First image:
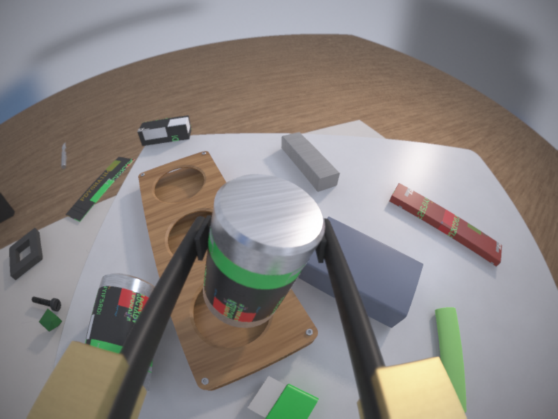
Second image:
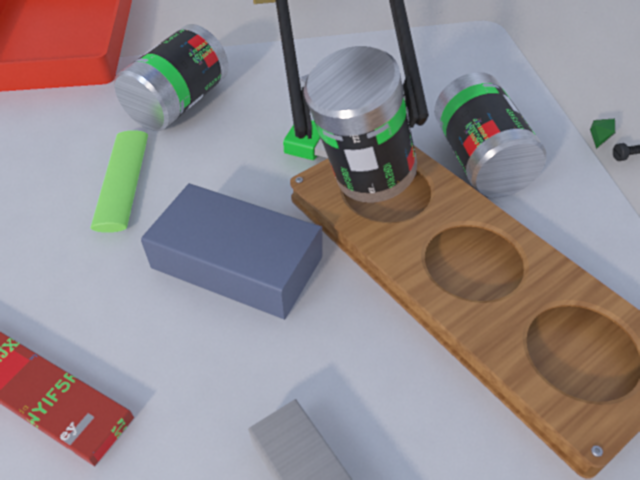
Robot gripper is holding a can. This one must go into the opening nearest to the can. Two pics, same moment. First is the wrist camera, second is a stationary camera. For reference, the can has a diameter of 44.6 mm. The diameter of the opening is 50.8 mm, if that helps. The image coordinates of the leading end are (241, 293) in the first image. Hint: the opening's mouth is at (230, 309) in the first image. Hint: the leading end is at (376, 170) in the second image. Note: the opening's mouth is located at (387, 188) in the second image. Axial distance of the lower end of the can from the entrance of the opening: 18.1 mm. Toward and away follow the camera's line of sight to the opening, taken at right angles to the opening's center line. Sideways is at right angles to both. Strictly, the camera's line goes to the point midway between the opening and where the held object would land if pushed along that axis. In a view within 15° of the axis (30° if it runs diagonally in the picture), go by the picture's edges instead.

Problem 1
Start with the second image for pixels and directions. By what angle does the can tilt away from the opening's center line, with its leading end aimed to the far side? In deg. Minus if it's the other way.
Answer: 11

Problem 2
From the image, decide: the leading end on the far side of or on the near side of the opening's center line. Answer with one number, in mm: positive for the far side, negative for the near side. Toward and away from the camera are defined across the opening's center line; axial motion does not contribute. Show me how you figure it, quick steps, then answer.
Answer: The second image: leading end at (376, 170), opening at (387, 188)
The first image: leading end at (241, 293), opening at (230, 309)
Let g be the gap along the axis, d the offset away from the second image's camera, and s the offset to the right in the second image
s ≈ -6.8 mm
In the second image it looks 9.0 mm out along the axis: 0.72 g + 0.69 d + 0.01 s = 9.0
In the first image it looks 6.4 mm out along the axis: 0.36 g - 0.7 d + 0.62 s = 6.4
Solving: g = 18.2 mm, d = -5.8 mm
Final answer: -5.8

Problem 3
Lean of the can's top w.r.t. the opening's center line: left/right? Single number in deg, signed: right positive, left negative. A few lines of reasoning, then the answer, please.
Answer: Leading end at (376, 170)
50 mm back along its center line: (358, 107)
If it were straight, that would be at (382, 94)
The difference has a component of 22.2 px left
At about 2.08 px/mm, that's 22.2 / 2.08 = 10.7 mm
Its top leans asin(10.7 / 50) = 12° that way, so its leading end points right
Final answer: -12
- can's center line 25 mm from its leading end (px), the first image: (249, 270)
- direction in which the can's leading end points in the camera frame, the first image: [-0.26, 0.72, 0.64]
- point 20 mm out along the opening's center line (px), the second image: (389, 162)
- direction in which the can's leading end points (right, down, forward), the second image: [0.25, 0.51, 0.82]
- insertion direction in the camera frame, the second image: [0.02, 0.66, 0.75]
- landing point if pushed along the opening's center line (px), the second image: (374, 194)
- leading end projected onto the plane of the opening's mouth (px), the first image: (243, 304)
